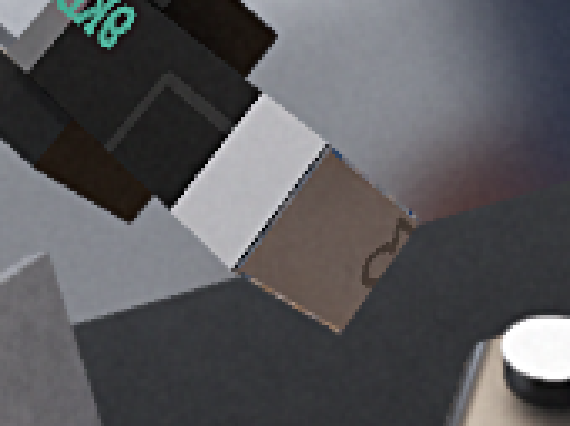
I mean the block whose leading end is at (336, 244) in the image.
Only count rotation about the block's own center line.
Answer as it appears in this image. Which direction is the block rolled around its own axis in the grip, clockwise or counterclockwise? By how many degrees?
0°
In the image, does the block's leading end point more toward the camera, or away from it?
toward
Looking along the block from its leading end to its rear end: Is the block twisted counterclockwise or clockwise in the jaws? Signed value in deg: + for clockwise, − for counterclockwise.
0
